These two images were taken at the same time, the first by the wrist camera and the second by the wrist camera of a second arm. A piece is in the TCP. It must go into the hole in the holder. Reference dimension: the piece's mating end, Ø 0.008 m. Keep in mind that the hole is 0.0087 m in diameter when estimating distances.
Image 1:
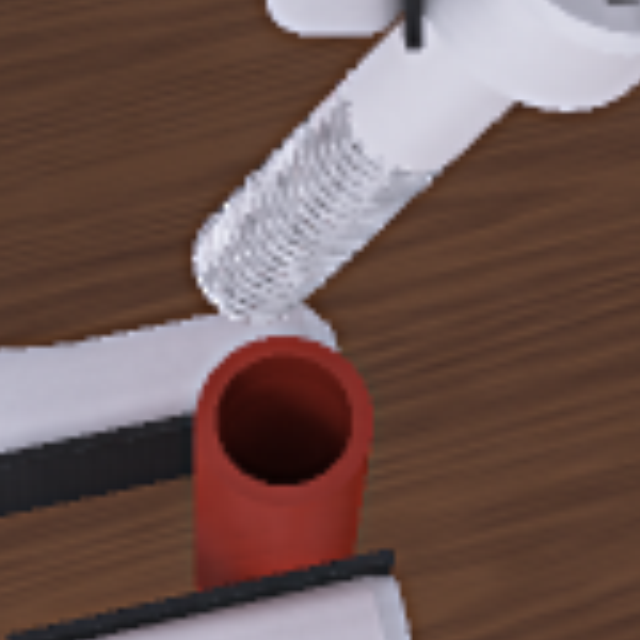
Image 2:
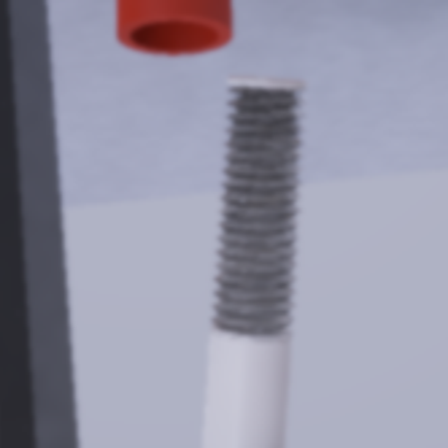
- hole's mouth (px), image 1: (284, 419)
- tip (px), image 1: (248, 267)
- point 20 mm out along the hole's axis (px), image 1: (293, 301)
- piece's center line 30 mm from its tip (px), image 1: (454, 64)
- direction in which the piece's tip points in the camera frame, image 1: [-0.44, 0.48, 0.76]
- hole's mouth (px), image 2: (174, 36)
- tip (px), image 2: (267, 78)
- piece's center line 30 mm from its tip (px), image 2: (247, 397)
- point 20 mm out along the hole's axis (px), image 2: (175, 242)
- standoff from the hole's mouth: 4.3 mm
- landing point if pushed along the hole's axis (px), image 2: (266, 35)
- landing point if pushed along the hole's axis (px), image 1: (247, 293)

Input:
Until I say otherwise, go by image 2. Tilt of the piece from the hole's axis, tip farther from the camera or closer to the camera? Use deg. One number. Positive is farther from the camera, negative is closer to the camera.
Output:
-21

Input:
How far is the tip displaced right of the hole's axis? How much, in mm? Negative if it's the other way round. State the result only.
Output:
8.9

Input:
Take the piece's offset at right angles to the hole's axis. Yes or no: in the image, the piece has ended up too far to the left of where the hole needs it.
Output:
No
